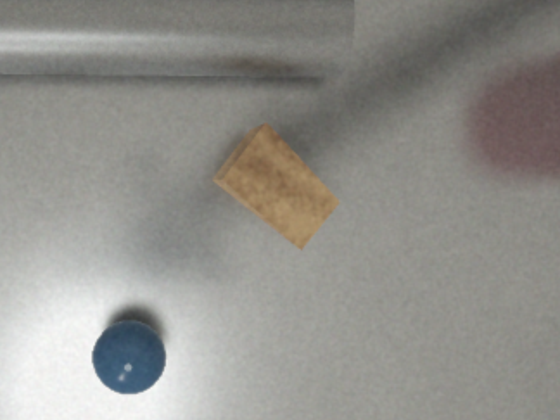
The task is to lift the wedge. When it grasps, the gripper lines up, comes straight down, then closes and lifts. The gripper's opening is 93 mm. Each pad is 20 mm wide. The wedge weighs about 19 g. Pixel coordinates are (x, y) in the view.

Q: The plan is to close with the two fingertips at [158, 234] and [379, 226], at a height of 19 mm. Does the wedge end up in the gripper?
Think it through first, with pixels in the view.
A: Way in: clear.
The fingers overlap it by 9 mm from their tips.
They meet a corner or a slope.
That's too steep for friction to hold.
Answer: No
